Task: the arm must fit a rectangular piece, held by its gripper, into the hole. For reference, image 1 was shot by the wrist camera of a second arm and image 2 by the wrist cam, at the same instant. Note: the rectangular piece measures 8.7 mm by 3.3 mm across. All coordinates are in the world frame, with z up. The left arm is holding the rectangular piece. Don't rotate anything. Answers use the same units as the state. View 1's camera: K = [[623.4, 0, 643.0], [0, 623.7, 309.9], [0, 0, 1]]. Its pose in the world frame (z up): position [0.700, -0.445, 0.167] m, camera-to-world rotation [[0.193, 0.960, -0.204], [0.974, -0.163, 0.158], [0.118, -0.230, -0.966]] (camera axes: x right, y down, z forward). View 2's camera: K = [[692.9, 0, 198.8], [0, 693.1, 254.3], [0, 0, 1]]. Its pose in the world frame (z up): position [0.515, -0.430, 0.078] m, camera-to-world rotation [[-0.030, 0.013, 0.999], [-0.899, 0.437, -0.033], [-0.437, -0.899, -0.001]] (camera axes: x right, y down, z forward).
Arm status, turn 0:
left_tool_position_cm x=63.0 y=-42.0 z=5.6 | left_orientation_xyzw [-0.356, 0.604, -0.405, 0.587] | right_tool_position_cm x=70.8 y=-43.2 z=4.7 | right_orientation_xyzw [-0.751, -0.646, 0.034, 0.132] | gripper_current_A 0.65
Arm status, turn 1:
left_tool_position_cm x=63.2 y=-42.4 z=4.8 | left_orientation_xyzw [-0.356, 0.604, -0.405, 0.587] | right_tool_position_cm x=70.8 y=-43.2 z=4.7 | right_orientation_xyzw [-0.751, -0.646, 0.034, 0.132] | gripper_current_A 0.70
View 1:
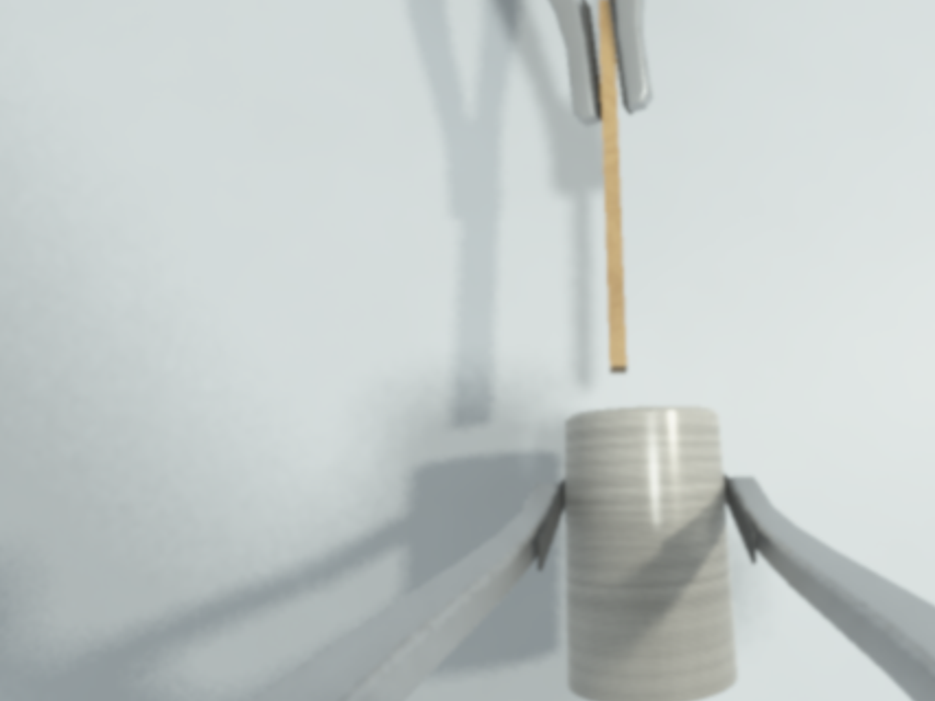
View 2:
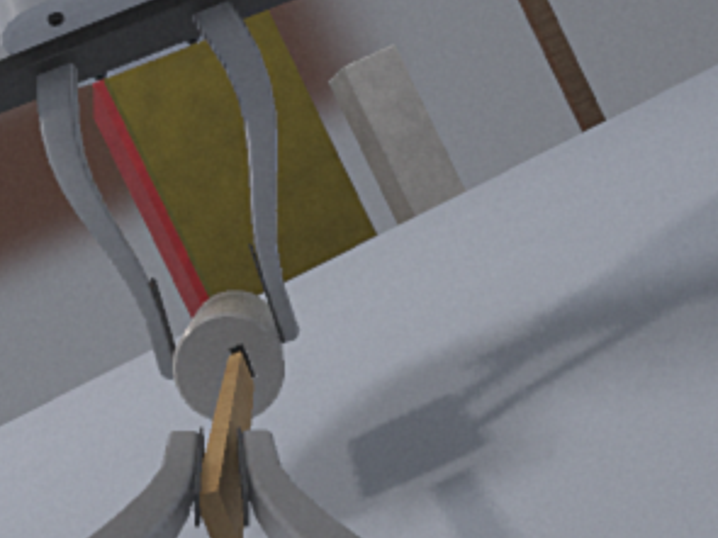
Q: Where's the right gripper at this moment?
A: x=70.8 y=-43.2 z=4.7
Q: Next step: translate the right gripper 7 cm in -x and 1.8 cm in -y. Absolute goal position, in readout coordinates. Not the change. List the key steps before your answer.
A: Now at x=70.8 y=-43.2 z=4.7
Move by x=-7.0 y=-1.8 z=0.0
x: 70.8 - 7.0 = 63.8
y: -43.2 - 1.8 = -45.0
z: 4.7 + 0.0 = 4.7
Answer: x=63.8 y=-45.0 z=4.7
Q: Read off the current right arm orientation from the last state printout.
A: [-0.751, -0.646, 0.034, 0.132]
